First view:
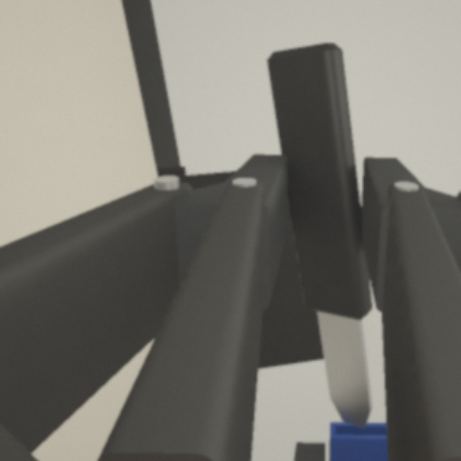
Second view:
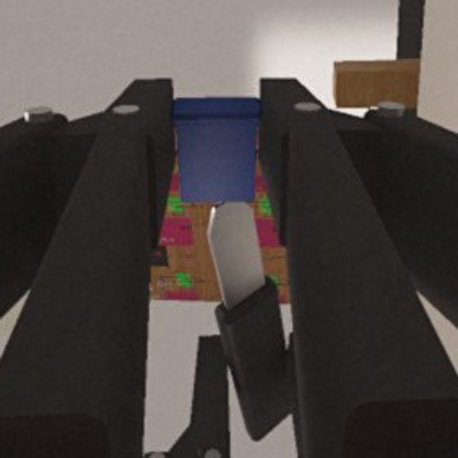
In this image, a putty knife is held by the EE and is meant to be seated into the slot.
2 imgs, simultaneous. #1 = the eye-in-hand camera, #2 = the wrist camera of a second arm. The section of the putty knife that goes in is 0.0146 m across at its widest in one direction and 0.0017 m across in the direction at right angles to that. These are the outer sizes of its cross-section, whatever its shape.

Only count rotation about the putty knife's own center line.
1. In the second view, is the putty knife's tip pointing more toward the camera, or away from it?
toward
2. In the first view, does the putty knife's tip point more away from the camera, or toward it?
away
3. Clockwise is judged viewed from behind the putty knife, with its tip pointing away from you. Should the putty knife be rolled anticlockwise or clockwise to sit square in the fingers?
anticlockwise
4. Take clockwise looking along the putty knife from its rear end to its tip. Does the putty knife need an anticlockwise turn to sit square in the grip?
yes
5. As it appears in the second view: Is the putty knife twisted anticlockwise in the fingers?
yes
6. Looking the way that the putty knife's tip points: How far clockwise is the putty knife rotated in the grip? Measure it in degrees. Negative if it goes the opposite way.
32
